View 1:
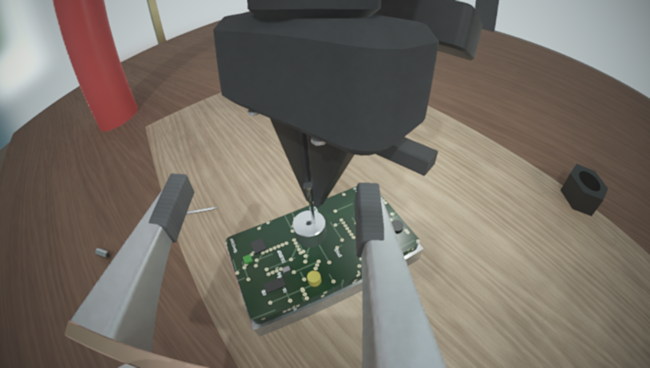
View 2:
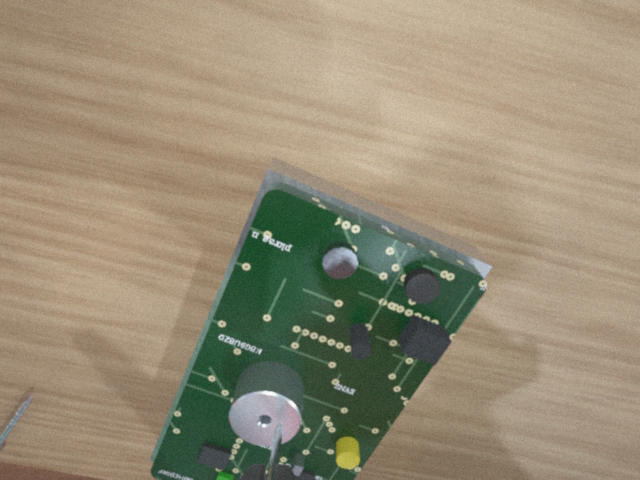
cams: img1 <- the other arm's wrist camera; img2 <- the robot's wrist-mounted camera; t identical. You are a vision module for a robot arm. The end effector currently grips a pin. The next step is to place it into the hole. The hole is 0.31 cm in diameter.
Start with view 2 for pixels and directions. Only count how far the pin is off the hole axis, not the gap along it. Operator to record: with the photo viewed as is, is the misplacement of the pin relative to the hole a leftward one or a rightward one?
Rightward

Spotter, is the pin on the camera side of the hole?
Yes

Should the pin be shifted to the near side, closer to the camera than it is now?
No

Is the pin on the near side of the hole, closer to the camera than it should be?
Yes
